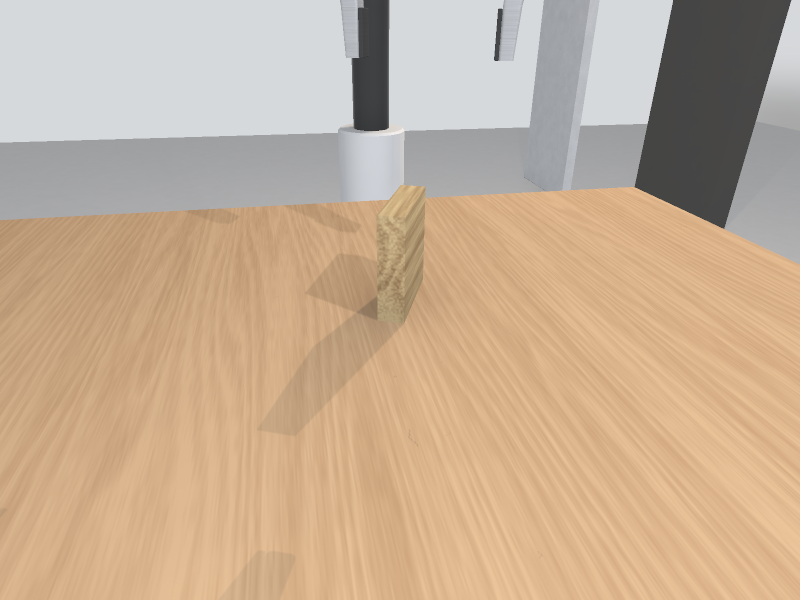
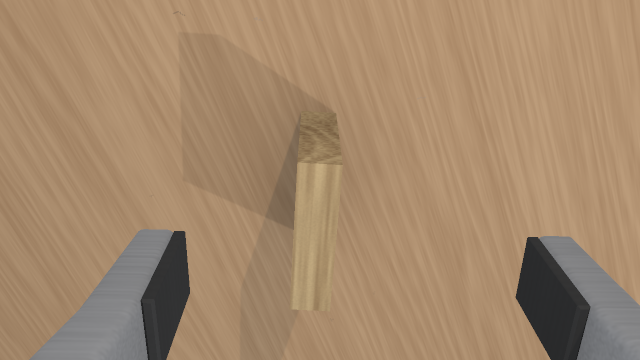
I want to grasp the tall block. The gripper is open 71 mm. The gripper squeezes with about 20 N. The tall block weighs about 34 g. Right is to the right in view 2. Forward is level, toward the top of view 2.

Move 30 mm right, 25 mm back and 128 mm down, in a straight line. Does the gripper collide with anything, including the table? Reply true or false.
true

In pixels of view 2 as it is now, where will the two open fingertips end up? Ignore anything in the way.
(321, 156) and (480, 159)
